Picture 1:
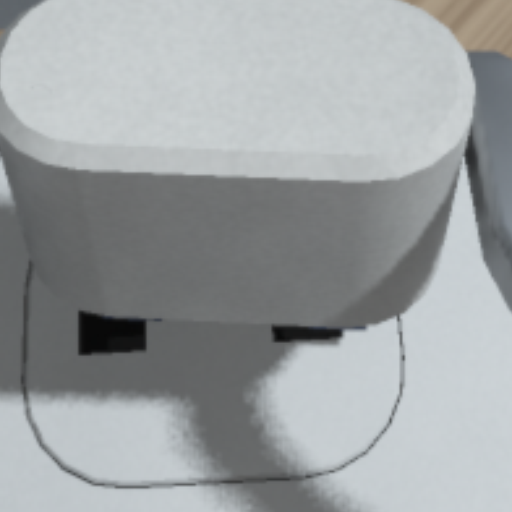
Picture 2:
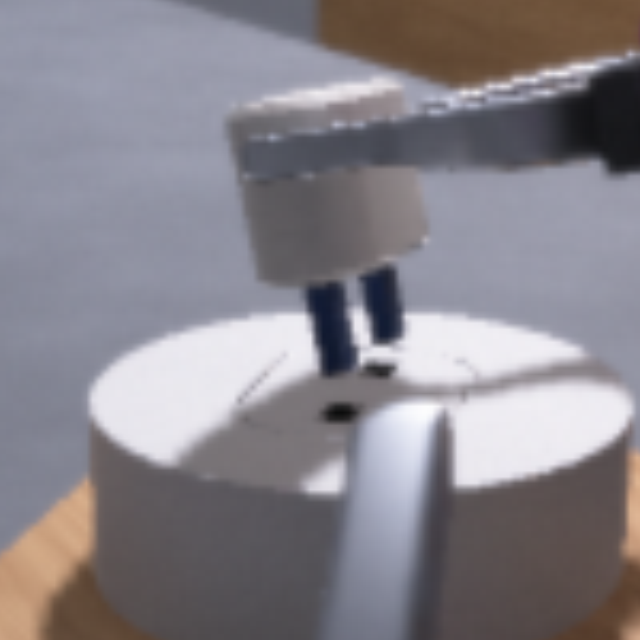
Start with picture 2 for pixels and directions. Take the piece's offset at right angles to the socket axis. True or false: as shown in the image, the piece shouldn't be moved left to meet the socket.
False

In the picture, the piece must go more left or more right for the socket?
More left

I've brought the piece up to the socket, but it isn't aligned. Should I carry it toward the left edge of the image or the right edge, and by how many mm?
The left edge, 1 mm

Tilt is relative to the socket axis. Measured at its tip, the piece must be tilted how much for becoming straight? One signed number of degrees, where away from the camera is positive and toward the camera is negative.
+9°

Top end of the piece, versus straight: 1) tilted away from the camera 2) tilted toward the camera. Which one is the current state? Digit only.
1

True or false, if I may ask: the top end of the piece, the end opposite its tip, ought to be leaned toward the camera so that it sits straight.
True

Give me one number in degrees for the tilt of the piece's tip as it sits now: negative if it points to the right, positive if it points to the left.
-11°

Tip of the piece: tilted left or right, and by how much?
Right by 11°

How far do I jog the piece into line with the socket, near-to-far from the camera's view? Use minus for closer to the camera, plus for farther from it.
-3 mm

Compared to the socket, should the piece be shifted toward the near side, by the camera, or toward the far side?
Toward the near side, 3 mm.
